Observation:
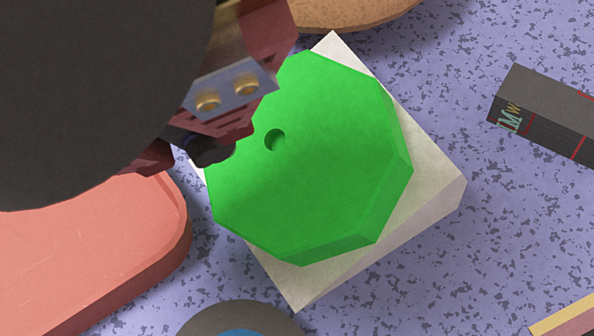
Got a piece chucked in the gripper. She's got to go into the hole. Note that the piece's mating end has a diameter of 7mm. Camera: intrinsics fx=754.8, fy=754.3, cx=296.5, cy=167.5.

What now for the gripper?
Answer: Shift the piece 2 mm to the right and 11 mm toward the top of the picture. Then guide it straight in.
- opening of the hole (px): (274, 139)
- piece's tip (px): (226, 147)
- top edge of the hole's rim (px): (274, 128)
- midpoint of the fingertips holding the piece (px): (191, 128)
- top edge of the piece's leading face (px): (226, 136)
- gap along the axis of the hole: 31 mm
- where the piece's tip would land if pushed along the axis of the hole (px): (268, 172)
